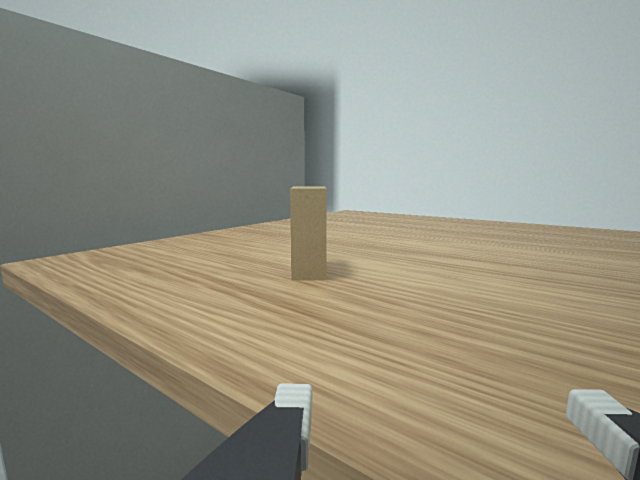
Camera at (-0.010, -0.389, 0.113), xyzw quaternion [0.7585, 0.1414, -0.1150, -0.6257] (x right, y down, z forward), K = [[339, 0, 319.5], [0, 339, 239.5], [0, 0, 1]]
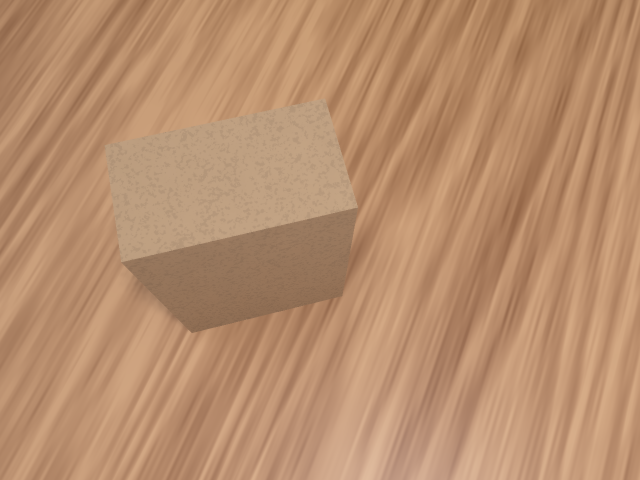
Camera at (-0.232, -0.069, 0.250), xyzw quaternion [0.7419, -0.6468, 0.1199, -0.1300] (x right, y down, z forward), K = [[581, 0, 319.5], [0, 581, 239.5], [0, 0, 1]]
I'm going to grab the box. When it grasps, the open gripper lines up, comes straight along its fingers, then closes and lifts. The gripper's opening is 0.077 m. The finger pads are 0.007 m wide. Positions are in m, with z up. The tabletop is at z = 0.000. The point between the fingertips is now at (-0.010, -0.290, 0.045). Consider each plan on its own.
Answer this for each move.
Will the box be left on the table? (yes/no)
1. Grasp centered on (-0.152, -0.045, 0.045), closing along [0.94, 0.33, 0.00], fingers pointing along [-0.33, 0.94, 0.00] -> no
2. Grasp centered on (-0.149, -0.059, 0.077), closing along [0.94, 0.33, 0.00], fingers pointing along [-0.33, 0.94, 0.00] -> no
